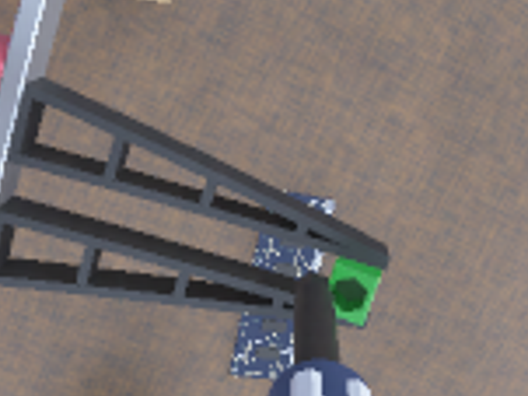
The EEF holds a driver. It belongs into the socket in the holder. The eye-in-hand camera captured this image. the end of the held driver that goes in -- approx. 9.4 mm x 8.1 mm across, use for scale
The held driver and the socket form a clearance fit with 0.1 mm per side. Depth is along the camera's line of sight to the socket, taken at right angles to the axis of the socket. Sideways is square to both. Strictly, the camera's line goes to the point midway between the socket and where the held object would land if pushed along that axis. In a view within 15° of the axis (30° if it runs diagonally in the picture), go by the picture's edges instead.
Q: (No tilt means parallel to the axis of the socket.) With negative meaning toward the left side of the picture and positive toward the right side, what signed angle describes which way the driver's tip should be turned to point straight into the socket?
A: +9.4°
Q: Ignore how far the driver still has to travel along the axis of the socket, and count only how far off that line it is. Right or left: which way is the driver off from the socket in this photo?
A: It's off to the left.
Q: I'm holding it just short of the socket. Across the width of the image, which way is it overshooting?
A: To the left.
